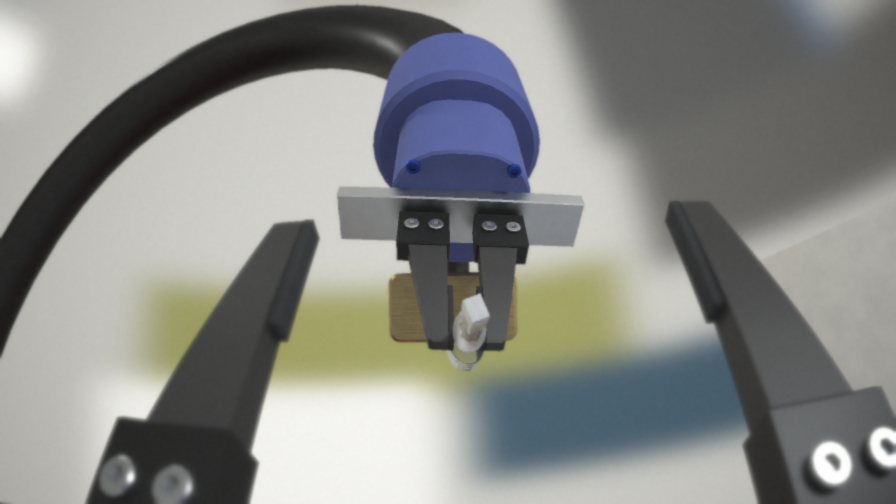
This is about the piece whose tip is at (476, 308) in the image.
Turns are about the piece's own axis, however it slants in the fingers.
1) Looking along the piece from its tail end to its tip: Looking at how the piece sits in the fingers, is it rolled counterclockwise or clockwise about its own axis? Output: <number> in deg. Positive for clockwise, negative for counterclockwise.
23

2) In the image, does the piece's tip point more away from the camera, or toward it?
toward

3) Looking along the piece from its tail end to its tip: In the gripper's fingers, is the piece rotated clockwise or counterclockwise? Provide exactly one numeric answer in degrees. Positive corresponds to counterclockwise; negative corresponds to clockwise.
-23

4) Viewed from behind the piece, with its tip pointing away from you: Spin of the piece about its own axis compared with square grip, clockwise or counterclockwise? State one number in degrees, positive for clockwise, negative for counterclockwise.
23
